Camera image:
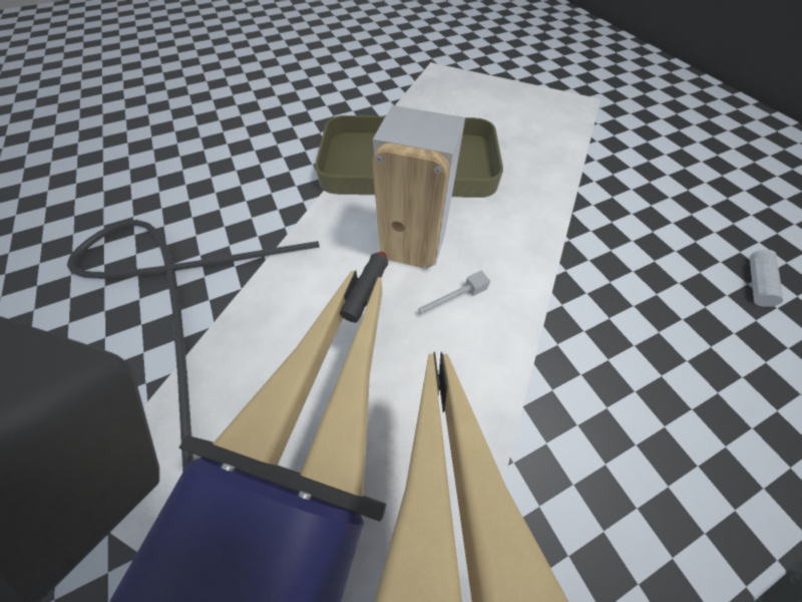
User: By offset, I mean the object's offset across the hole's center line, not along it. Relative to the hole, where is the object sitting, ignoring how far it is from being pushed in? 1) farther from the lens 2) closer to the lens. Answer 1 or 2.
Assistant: 2
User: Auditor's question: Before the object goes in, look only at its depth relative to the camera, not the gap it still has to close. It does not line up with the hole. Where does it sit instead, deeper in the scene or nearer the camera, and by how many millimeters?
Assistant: Nearer the camera, 2.1 mm
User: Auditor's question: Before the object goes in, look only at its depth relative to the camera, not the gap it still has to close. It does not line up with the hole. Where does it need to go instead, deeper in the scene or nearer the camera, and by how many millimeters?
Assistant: Deeper in the scene, 2.1 mm
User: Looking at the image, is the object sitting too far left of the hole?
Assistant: Yes
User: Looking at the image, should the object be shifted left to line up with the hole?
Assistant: No
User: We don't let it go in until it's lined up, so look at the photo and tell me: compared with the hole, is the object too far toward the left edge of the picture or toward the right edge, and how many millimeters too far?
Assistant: Toward the left edge, 2.4 mm
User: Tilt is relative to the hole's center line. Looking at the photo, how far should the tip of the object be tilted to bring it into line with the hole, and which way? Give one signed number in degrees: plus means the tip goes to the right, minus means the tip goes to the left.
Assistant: -5°
